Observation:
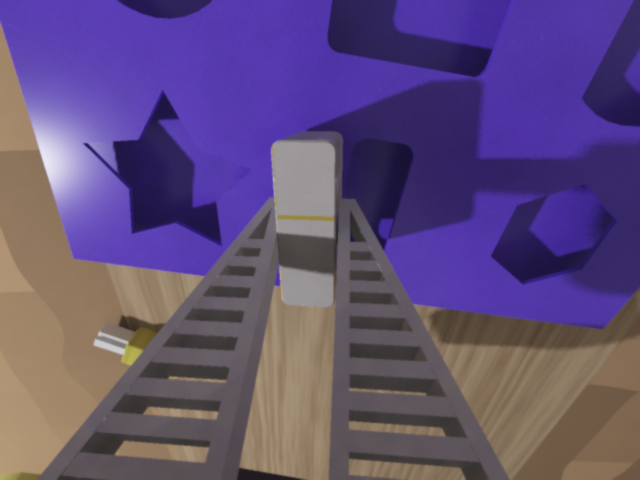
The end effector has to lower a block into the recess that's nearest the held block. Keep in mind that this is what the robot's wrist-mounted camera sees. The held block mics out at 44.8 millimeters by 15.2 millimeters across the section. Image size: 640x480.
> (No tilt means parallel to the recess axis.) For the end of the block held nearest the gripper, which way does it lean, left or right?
left

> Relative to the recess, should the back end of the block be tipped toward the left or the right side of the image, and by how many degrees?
Toward the right side, 5 degrees

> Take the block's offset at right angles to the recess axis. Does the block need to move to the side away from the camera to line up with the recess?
Yes

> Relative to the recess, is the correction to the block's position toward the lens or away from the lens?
Away from the lens

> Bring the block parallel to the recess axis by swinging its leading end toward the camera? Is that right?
Yes

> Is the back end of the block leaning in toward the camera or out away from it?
toward

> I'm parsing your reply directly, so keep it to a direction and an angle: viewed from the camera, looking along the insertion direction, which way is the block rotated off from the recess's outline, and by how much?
counterclockwise 10°

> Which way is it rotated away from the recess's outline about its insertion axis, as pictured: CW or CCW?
CCW
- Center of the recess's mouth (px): [368, 211]
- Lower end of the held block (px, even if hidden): [319, 202]
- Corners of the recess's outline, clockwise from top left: [355, 135], [417, 146], [379, 271], [328, 264]
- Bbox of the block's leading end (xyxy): [295, 132, 341, 261]
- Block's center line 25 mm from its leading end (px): [307, 229]
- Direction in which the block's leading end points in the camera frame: [0.12, -0.40, 0.91]
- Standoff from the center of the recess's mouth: 5.3 mm
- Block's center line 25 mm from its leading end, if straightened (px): [316, 239]
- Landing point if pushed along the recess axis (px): [319, 196]
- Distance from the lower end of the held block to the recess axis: 18.6 mm
